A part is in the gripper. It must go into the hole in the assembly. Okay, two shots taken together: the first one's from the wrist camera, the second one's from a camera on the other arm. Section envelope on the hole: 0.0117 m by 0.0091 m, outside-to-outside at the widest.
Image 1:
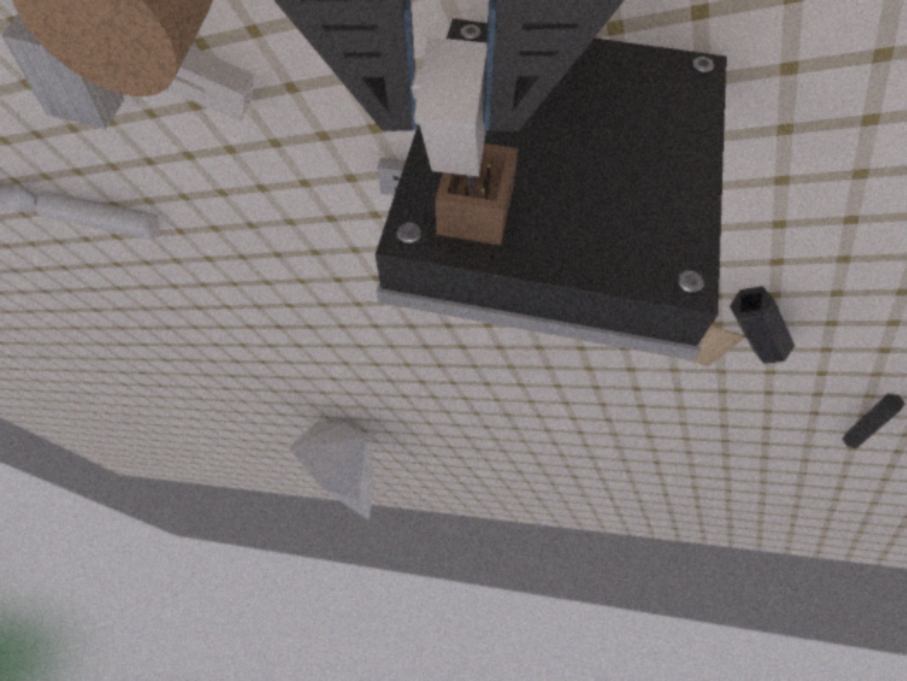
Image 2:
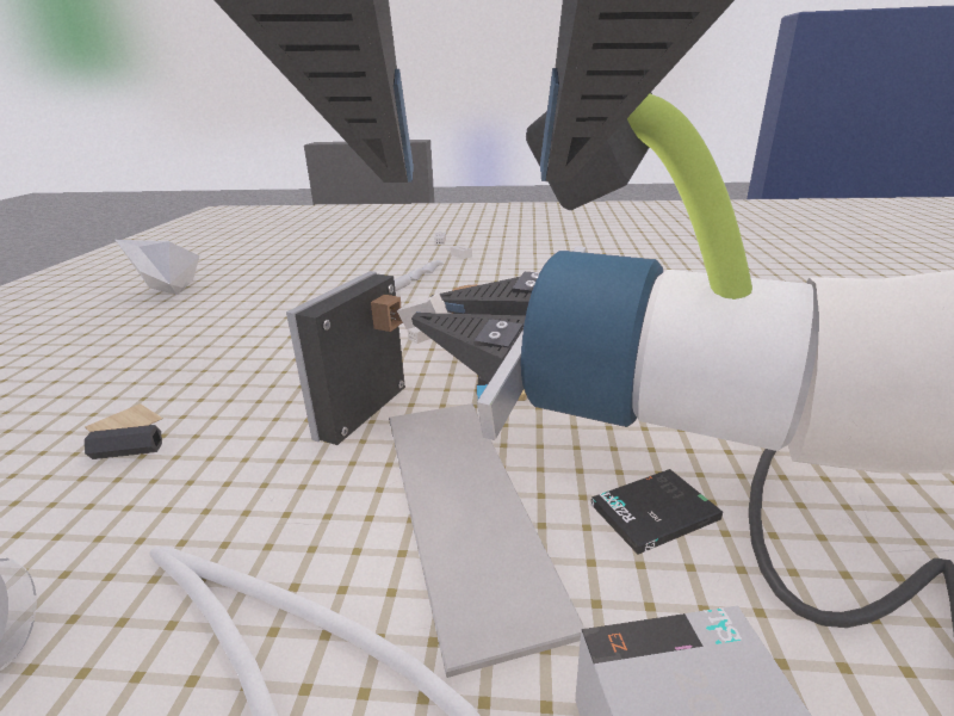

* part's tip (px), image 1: (460,144)
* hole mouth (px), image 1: (477,173)
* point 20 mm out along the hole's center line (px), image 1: (481,83)
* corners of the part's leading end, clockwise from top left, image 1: (441,113), (487,118), (478,177), (432,171)
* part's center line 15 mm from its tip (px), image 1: (454,106)
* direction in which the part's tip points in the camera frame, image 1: [0.07, 0.11, 0.99]
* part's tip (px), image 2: (405,317)
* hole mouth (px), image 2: (395,314)
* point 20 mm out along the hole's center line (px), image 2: (428,319)
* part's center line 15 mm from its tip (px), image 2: (427,310)
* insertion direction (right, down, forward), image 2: [-0.90, -0.17, 0.40]
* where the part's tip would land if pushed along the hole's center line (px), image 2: (399,316)
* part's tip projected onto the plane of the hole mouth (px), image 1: (459,159)
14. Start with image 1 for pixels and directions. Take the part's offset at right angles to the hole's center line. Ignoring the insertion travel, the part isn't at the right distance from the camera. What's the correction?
Bring it closer to the camera.
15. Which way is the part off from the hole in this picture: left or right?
left
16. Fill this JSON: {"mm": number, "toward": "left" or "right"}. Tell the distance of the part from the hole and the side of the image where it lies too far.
{"mm": 3.4, "toward": "left"}
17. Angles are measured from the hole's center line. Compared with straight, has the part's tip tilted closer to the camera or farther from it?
Farther from the camera.
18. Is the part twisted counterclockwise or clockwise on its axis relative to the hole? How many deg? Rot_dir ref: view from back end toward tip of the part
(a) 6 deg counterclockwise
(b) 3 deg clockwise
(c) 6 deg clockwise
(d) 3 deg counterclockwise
d
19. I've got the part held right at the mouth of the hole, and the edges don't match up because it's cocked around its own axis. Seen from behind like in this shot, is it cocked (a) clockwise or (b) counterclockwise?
b
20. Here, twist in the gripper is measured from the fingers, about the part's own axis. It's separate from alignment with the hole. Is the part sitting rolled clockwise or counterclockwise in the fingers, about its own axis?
clockwise
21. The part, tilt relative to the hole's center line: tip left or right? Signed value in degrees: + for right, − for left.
3
